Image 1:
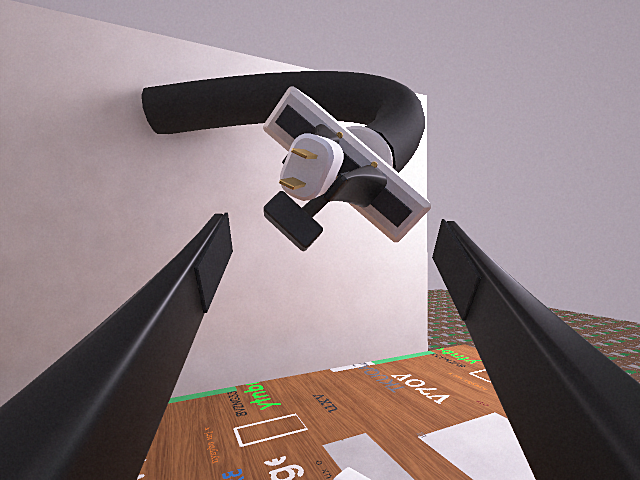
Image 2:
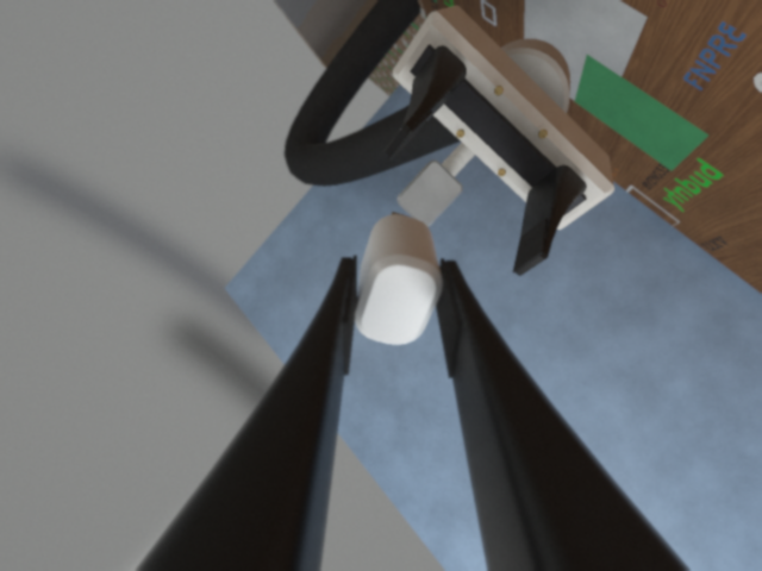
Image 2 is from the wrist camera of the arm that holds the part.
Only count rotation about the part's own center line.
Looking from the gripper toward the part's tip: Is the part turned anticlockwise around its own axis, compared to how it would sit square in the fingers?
no
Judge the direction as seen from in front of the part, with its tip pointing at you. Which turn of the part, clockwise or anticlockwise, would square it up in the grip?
clockwise
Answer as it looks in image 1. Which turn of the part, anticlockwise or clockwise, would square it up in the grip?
clockwise
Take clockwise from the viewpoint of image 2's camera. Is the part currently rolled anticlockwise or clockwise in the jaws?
clockwise
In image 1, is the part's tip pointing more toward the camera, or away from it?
toward
